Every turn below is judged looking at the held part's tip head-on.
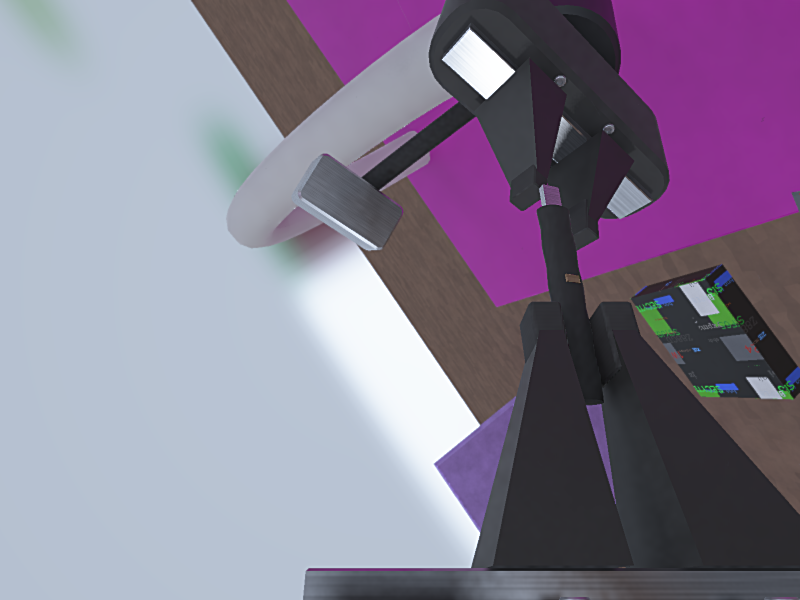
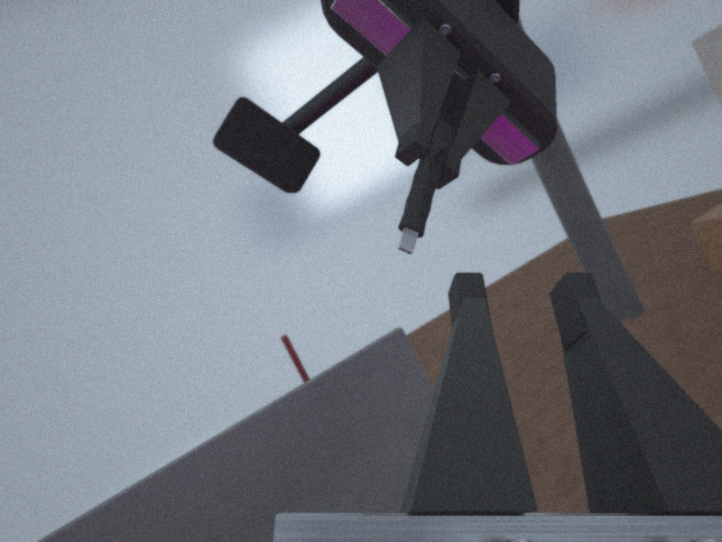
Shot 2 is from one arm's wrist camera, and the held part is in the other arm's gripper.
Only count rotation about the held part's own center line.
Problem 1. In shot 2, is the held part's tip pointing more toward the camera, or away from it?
toward
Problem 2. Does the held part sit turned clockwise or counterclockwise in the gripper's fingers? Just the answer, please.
counterclockwise
